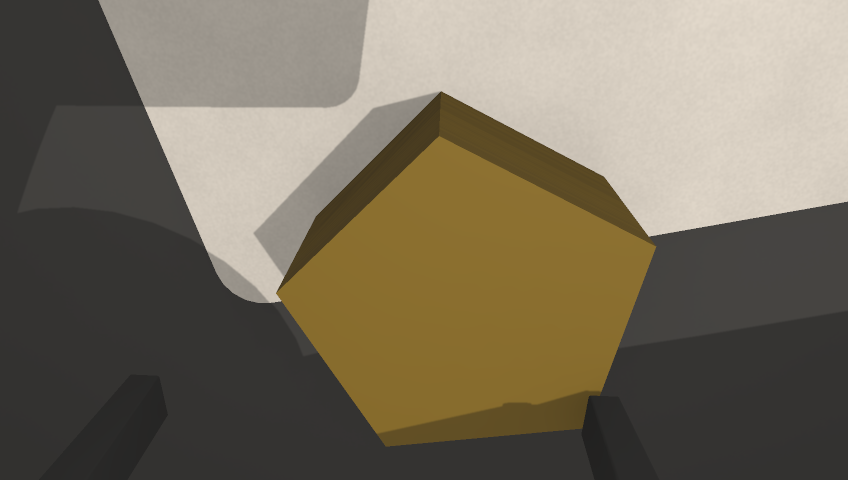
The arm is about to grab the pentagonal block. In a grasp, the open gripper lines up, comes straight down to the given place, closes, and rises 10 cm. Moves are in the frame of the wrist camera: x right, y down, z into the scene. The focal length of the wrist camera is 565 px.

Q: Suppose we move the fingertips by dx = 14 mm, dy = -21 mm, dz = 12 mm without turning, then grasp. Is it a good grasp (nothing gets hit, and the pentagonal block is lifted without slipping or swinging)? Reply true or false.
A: true

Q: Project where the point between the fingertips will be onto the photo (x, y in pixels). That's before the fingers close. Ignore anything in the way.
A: (447, 284)

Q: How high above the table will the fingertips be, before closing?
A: 13 mm
